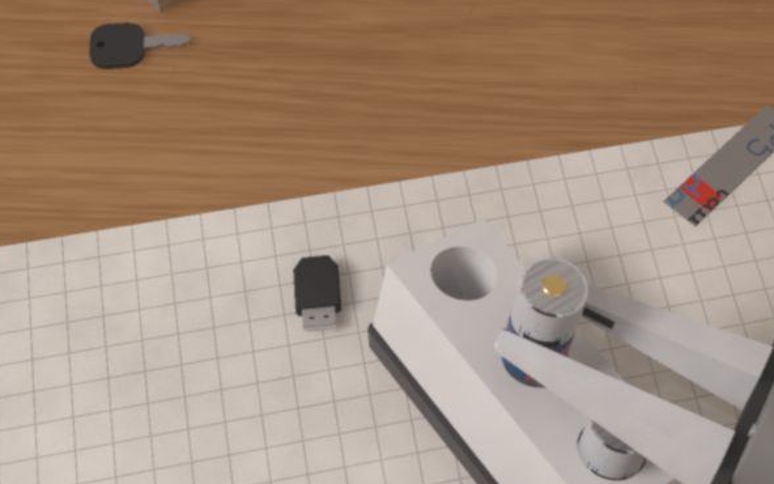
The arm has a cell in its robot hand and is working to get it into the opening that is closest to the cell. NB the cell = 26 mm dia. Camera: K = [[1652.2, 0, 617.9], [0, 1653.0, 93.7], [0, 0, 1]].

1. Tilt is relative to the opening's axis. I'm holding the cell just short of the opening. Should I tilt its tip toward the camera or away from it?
Toward the camera.
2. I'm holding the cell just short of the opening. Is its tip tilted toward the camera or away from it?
Away from the camera.
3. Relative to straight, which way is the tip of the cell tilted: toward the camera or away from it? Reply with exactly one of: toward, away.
away
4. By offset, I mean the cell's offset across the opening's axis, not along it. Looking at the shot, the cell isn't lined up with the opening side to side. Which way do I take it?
Right
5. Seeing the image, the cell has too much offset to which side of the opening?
The left
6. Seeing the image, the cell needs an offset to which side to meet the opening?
The right
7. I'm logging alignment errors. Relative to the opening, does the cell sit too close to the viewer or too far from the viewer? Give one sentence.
It sits too close to the viewer.
